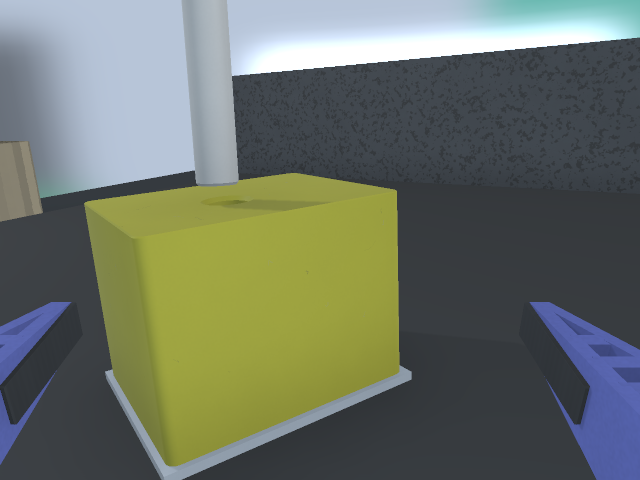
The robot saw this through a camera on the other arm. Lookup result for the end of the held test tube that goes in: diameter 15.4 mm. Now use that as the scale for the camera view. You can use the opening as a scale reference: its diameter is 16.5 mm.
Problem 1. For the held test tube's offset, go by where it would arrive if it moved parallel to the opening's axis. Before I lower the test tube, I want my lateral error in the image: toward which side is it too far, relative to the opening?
The left.
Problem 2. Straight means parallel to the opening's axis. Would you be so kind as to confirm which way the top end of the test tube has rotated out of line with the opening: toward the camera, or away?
Away
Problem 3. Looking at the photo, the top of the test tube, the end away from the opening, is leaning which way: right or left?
right
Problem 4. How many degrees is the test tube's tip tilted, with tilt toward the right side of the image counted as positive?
-2°
